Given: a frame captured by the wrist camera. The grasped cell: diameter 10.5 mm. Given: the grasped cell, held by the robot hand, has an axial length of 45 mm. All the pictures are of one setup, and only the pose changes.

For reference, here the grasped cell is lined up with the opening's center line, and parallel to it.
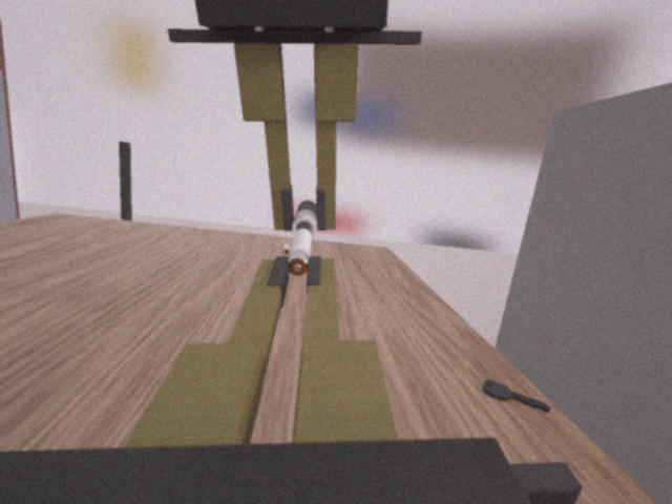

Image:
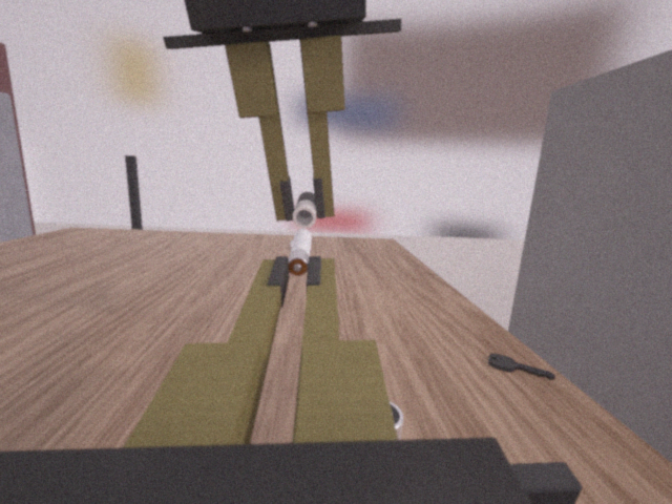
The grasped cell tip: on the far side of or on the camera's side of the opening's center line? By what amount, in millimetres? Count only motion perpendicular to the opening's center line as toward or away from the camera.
4 mm to the far side
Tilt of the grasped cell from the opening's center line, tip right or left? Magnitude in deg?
0°
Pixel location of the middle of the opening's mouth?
(304, 217)
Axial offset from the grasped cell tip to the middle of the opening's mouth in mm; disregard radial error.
28 mm

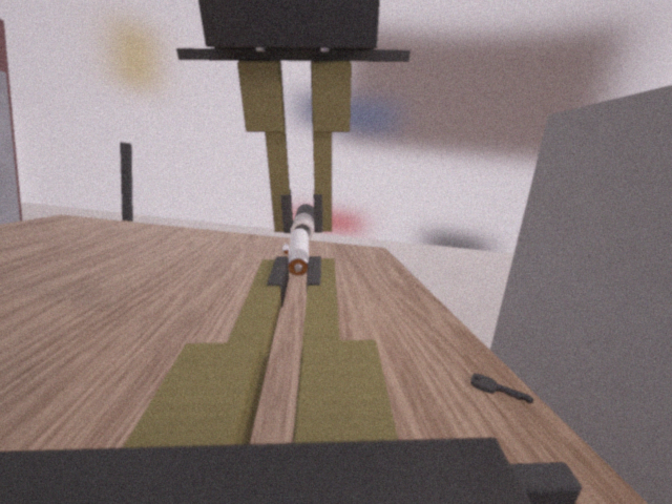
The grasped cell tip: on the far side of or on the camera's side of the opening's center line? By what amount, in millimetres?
6 mm to the camera's side
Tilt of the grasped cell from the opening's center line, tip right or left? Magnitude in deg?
3° left
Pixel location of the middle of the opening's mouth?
(302, 231)
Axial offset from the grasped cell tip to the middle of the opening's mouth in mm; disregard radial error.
28 mm

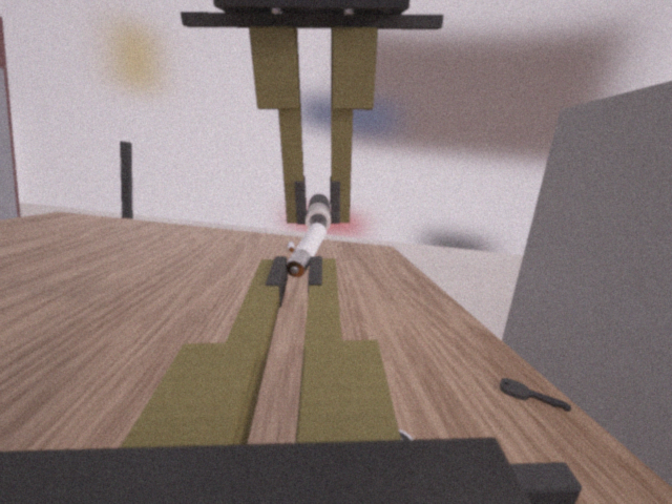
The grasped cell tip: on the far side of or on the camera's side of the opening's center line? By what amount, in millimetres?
2 mm to the far side
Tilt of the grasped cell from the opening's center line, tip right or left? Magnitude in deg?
13° right
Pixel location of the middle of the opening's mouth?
(318, 222)
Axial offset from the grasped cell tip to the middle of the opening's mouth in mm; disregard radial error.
12 mm

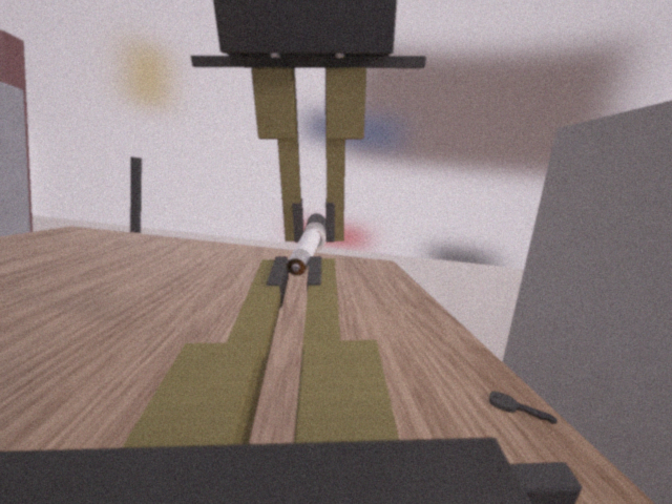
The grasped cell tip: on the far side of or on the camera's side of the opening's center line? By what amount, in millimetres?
9 mm to the camera's side
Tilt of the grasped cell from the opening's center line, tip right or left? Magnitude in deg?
7° right
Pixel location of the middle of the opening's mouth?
(313, 240)
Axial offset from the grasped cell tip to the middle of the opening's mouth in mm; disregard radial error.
20 mm

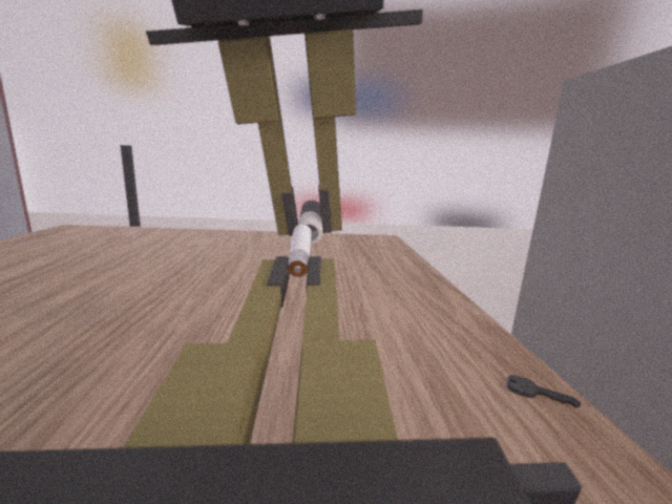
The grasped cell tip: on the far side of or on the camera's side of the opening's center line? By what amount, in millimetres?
1 mm to the camera's side
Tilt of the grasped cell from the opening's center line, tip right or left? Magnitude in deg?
1° left
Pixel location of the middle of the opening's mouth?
(309, 233)
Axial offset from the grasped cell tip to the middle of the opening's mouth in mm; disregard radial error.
3 mm

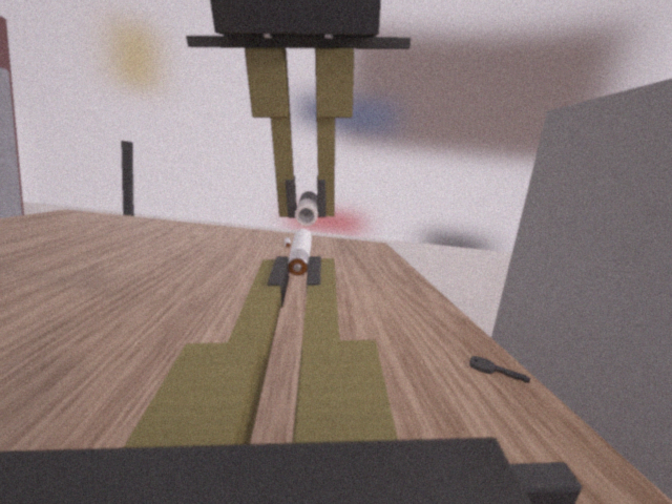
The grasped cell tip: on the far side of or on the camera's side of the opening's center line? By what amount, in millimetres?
2 mm to the far side
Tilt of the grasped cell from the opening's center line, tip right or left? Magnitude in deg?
0°
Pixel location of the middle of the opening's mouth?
(306, 215)
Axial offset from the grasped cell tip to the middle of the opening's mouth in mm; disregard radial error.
Unclear at this size: about 22 to 47 mm. A closer look would settle it.

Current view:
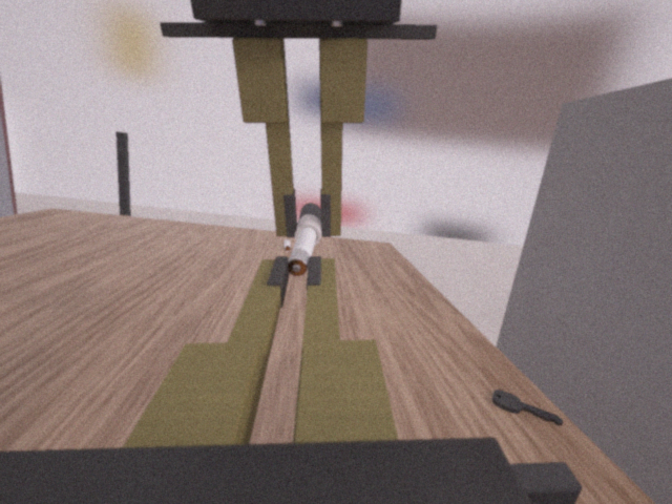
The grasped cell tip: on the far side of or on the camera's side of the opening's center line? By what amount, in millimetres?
1 mm to the camera's side
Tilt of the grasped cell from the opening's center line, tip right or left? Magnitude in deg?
5° right
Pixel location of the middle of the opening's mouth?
(308, 236)
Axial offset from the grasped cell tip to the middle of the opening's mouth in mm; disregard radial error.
2 mm
